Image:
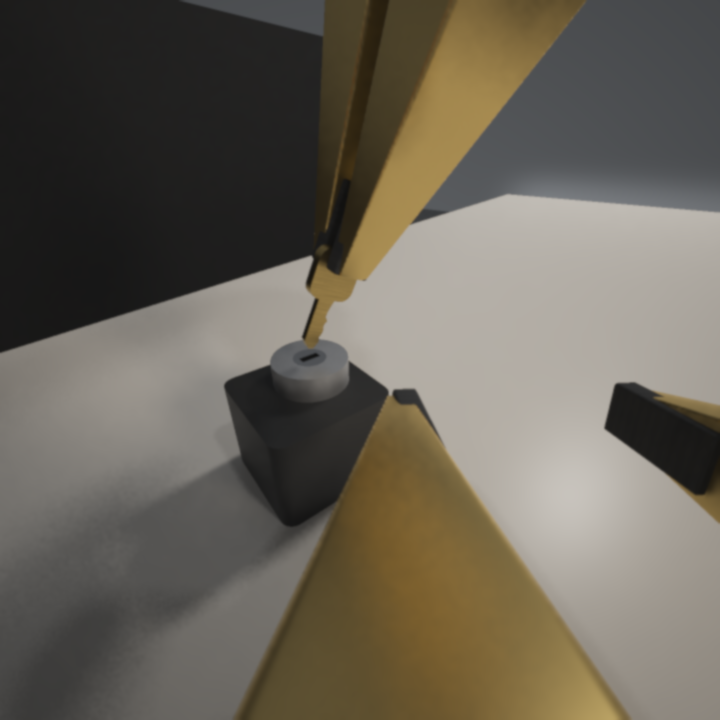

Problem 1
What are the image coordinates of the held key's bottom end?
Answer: (308, 346)
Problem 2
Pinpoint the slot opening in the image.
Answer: (309, 357)
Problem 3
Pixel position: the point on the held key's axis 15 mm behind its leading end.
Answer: (321, 310)
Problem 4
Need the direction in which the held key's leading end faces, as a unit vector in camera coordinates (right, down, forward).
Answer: [-0.36, 0.85, 0.38]
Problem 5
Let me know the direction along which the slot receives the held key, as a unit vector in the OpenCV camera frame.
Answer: [0.00, 0.85, 0.53]
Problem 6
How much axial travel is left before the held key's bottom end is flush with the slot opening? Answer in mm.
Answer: 6.9 mm
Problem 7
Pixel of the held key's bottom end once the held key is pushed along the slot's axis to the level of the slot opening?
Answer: (310, 361)
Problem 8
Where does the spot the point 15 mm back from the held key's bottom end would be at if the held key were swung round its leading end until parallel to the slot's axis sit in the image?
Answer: (305, 310)
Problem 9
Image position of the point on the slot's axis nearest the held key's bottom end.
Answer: (308, 342)
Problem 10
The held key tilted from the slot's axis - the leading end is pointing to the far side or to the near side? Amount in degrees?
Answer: Near side, 4 degrees
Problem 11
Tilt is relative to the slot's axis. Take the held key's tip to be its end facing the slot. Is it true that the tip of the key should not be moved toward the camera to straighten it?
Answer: Yes
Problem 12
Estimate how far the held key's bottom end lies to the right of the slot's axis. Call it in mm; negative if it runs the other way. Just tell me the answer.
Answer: 0.1
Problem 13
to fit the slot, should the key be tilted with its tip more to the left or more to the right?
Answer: right
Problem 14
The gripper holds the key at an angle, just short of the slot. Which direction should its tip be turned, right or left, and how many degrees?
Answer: Right, 22 degrees
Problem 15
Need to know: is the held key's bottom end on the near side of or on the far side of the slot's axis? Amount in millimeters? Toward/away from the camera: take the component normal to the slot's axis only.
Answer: Near side, 3.4 mm
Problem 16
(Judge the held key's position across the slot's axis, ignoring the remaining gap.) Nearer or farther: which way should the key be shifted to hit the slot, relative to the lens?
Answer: Farther
